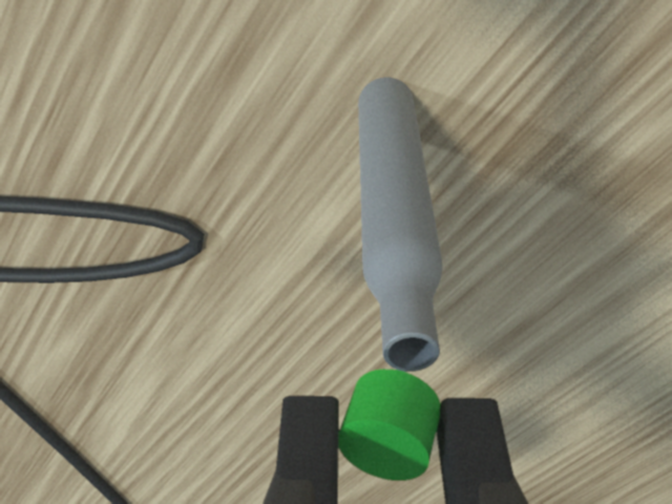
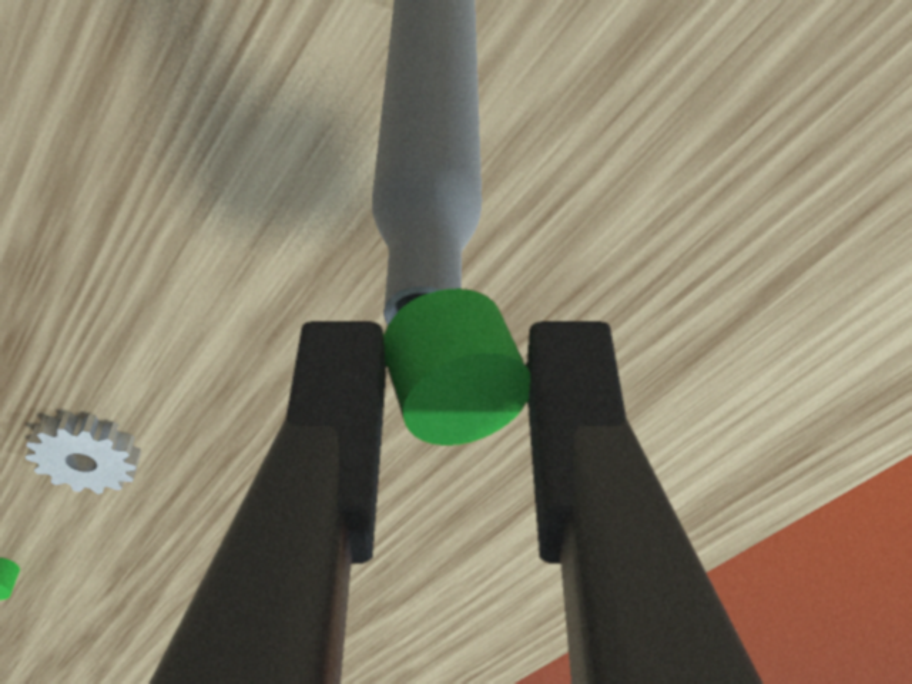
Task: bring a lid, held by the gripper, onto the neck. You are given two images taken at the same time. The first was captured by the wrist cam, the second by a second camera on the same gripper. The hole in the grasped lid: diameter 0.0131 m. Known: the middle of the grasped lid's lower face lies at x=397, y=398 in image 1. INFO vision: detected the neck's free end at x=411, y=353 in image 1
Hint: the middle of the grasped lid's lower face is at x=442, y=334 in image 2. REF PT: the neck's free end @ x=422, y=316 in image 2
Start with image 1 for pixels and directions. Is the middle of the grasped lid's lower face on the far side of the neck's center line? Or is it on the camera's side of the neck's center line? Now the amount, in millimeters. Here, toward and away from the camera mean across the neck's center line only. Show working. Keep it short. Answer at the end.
Image 1: leading end at x=397, y=398, neck at x=411, y=353
Image 2: leading end at x=442, y=334, neck at x=422, y=316
Let g be the gap along the axis, d the offset away from image 1's camera, and s the offset to the right in image 1
s ≈ -3.5 mm
In image 1 it looks 8.5 mm out along the axis: 0.74 g + 0.67 d + 0.01 s = 8.5
In image 2 it looks 2.5 mm out along the axis: 0.69 g - 0.71 d + 0.13 s = 2.5
Solving: g = 8.1 mm, d = 3.7 mm
So: 3.7 mm to the far side

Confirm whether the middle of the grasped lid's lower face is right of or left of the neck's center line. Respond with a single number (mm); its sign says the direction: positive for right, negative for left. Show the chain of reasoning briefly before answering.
Leading end at x=397, y=398, neck at x=411, y=353
Gap along the axis ≈ 8.1 mm
Pushed straight on, it lands at x=395, y=367
Its miss has a component of 17.3 px left
Scale that way ≈ 4.91 px/mm
Offset = 17.3 / 4.91 = 3.5 mm
So: -3.5

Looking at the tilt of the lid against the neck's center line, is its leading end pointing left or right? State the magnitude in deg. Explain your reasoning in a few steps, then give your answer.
Leading end at x=397, y=398
10 mm back along its center line: x=385, y=440
If it were straight, that would be at x=400, y=442
The difference has a component of 15.0 px left
At about 5.42 px/mm, that's 15.0 / 5.42 = 2.8 mm
Its rear end leans asin(2.8 / 10) = 16° that way, so its leading end points right
So: 16 degrees right

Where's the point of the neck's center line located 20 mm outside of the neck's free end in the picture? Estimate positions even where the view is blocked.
x=419, y=437

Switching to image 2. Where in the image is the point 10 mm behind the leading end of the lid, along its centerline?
x=462, y=387

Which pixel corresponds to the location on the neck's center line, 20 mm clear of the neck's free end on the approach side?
x=418, y=421

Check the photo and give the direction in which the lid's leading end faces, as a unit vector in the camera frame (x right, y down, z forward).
[-0.28, -0.68, 0.67]

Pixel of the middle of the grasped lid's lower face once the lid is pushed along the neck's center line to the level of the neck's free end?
x=442, y=295

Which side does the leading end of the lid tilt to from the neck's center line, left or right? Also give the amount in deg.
16 degrees left

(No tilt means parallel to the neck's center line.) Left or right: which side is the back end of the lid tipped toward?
Right
